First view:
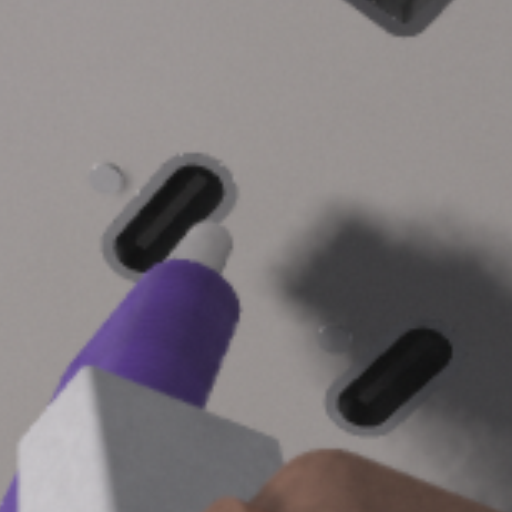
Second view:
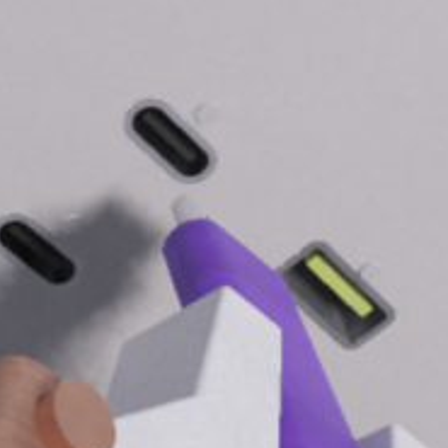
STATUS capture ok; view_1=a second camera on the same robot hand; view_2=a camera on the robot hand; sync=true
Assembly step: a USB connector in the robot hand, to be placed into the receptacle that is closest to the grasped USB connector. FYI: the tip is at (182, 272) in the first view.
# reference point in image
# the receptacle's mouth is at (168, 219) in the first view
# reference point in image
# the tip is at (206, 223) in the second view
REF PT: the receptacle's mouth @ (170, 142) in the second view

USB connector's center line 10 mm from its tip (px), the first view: (136, 376)
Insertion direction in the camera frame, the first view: [0.26, -0.63, 0.73]
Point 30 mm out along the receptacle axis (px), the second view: (229, 345)
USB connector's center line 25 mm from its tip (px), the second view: (277, 401)
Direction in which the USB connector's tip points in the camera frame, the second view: [-0.24, -0.59, 0.77]
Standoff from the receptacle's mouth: 8.6 mm
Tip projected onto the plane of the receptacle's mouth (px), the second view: (191, 171)
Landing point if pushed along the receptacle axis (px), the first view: (213, 186)
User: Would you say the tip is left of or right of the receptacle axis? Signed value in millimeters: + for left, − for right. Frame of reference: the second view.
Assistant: -1.1
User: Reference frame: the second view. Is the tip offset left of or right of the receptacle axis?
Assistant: Right
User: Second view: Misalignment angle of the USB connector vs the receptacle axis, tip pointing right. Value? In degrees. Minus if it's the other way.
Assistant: -3
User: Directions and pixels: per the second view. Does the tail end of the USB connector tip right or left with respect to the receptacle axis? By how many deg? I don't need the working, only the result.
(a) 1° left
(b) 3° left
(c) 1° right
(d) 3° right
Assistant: d
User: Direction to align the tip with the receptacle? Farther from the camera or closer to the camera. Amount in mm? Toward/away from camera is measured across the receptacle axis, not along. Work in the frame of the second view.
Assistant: Closer, 3.6 mm
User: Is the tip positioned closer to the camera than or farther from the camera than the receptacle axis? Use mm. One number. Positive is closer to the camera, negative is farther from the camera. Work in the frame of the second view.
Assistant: -3.6
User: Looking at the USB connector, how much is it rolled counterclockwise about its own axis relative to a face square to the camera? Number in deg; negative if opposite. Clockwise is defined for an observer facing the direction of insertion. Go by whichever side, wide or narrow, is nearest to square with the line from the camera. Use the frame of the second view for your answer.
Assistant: +24
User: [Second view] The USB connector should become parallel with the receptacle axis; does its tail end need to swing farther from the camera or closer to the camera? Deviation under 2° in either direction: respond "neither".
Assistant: neither
